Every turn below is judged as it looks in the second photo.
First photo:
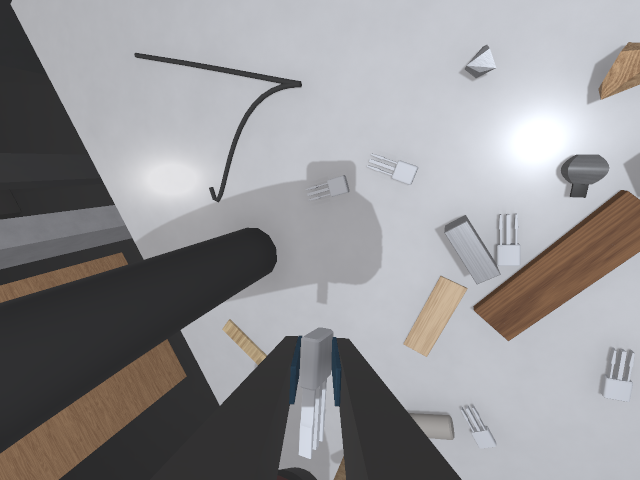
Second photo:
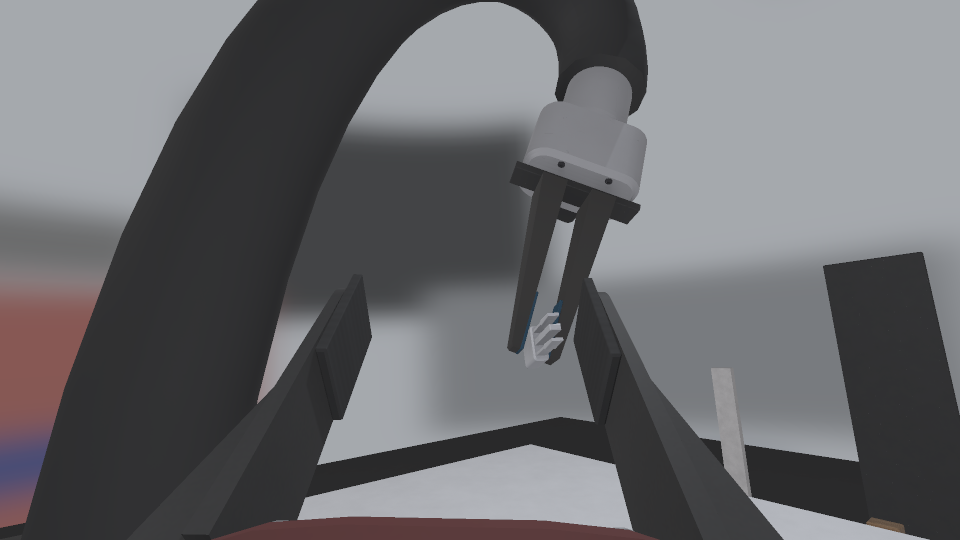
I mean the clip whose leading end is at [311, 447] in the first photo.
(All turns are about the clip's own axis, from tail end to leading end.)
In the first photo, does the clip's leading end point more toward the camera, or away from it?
away
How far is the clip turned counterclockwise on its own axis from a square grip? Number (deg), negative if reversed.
22
